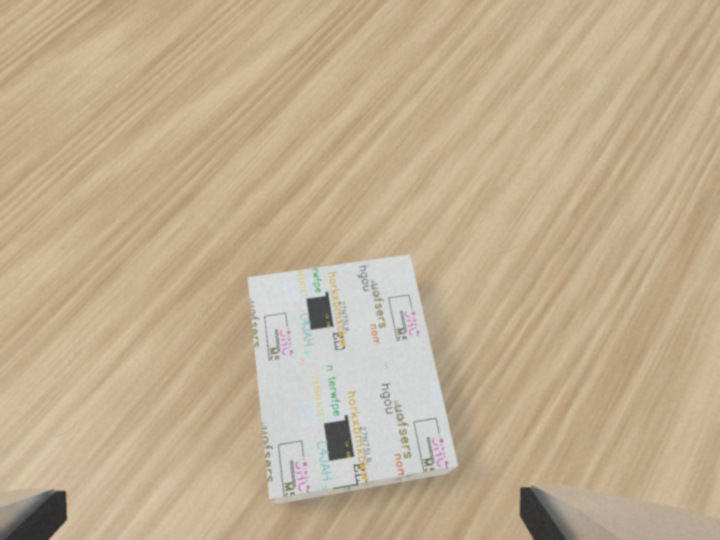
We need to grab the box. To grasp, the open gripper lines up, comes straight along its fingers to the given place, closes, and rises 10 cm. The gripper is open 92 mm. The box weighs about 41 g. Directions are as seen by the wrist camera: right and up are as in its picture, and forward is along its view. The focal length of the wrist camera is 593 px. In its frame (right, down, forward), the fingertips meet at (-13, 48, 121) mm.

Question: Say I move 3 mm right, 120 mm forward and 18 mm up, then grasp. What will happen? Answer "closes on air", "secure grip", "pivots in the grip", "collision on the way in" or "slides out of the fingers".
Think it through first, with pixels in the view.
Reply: Open fingertips: (221, 344) and (447, 343)
Their height above the table: 22 mm
Way in: clear.
The fingers overlap it by 8 mm from their tips.
Width at the pads: 70 mm
Once gripped, the pads press on it about 10° from head-on.
Weight: about 41 g
Center of mass: (346, 374)
The pads can hold that.
Answer: secure grip

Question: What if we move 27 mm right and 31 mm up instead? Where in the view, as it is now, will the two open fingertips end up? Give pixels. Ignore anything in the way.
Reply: (202, 349) and (651, 348)

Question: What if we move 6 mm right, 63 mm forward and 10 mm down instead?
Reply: (186, 455) and (482, 453)

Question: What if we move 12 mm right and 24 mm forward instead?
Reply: (164, 465) and (540, 463)

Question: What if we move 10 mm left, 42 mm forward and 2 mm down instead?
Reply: (107, 450) and (441, 448)

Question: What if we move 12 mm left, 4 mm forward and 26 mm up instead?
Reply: (21, 372) and (458, 371)

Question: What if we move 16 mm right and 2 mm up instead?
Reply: (145, 493) and (595, 489)

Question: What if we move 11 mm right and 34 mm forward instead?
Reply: (175, 452) and (526, 450)
